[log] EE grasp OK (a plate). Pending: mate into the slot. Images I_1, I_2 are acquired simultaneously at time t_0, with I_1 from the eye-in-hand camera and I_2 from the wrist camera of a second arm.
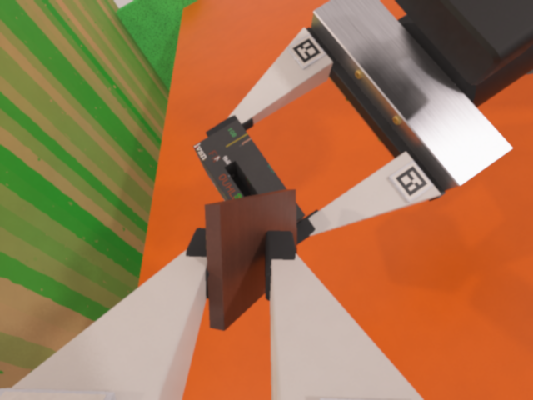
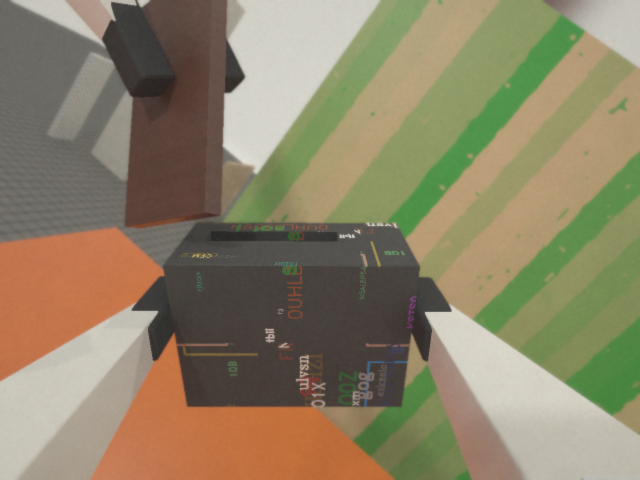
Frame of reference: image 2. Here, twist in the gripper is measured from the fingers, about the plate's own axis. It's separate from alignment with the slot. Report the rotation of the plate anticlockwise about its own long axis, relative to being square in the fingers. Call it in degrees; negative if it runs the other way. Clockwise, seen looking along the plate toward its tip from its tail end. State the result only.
4

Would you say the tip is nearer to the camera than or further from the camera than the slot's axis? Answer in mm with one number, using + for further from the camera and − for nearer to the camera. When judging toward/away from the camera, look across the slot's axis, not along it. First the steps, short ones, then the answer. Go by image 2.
Image 2: tip at (168, 221), slot at (272, 236)
Image 1: tip at (291, 226), slot at (249, 192)
Let g be the gap along the axis, d the offset away from image 2's camera, and s the offset to the right in image 2
s ≈ -27.4 mm
In image 2 it looks 4.9 mm out along the axis: 0.92 g + 0.4 d + 0.05 s = 4.9
In image 1 it looks -17.5 mm out along the axis: 0.24 g - 0.66 d + 0.71 s = -17.5
Solving: g = 7.0 mm, d = -0.4 mm
=> -0.4

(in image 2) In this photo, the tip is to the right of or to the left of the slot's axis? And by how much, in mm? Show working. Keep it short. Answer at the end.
Tip at (168, 221), slot at (272, 236)
Gap along the axis ≈ 7.1 mm
Pushed straight in, it lands at (172, 246)
Its miss has a component of 100.8 px to the left
Scale that way ≈ 3.68 px/mm
Offset = 100.8 / 3.68 = 27.4 mm
=> Left, 27.4 mm

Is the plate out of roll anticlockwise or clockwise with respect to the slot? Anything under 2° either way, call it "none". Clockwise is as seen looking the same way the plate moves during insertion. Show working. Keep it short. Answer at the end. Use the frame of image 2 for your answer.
Across its tip, its midline runs from (160, 220) to (176, 223)
Matched to the slot, that would run from (164, 220) to (172, 223)
So it's rolled about 36° clockwise
=> Clockwise

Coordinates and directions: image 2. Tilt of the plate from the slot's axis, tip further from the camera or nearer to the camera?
Nearer

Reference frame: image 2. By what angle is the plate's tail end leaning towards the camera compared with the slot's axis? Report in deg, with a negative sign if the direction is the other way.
-30

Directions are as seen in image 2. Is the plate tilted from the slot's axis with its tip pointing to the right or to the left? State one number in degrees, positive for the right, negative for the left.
-7

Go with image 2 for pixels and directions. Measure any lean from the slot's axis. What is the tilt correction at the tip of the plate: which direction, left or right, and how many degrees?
Right, 7°

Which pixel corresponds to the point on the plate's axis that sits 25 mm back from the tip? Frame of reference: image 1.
(272, 236)

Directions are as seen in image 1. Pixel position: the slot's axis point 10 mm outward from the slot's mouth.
(249, 187)

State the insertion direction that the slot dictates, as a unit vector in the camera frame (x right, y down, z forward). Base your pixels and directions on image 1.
[-0.02, 0.24, 0.97]

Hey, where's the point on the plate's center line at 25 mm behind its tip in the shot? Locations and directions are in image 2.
(173, 131)

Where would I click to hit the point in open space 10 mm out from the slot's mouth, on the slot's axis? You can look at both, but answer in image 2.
(271, 203)

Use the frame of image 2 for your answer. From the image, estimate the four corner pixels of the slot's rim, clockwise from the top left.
(210, 231), (337, 231), (338, 241), (204, 240)

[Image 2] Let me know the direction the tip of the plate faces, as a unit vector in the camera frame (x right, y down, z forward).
[0.01, 0.99, -0.13]

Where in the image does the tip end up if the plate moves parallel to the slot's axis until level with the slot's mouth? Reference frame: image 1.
(290, 228)
